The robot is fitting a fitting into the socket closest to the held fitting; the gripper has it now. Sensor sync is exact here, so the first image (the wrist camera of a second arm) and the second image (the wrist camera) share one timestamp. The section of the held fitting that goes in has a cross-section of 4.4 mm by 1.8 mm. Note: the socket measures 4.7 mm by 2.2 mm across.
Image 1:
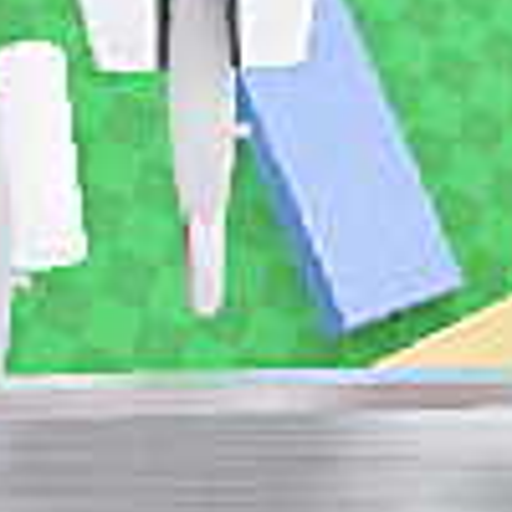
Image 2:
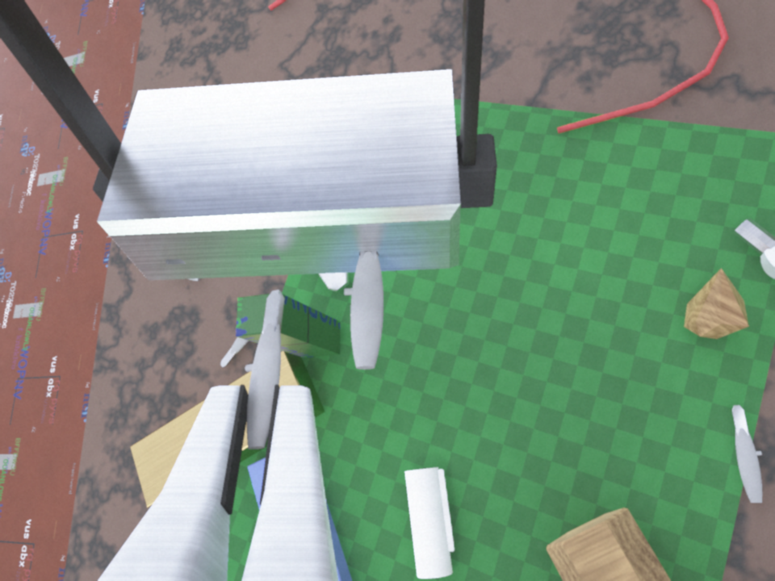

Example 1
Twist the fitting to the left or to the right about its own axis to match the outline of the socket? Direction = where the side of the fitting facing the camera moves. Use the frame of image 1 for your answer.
left

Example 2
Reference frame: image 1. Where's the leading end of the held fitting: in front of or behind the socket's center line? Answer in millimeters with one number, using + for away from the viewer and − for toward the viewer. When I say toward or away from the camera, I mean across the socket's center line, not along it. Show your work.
Image 1: tip at (205, 314), socket at (212, 376)
Image 2: tip at (276, 291), socket at (270, 257)
Let g be the gap along the axis, d the offset away from image 1's camera, and s the offset to the right in image 1
s ≈ -0.7 mm
In image 1 it looks 6.5 mm out along the axis: 1.0 g + 0.08 d = 6.5
In image 2 it looks 7.9 mm out along the axis: 0.85 g + 0.51 d + 0.16 s = 7.9
Solving: g = 6.0 mm, d = 5.6 mm
=> +5.6
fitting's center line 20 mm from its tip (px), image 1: (201, 124)
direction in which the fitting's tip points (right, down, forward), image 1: [0.01, 0.98, 0.18]
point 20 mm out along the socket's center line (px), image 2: (260, 333)
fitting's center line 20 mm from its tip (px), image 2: (266, 367)
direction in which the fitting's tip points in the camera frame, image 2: [0.01, -0.86, 0.51]
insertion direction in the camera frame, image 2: [0.01, -0.87, 0.50]
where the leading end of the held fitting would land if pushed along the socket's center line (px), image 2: (278, 269)
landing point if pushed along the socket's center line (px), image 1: (206, 372)
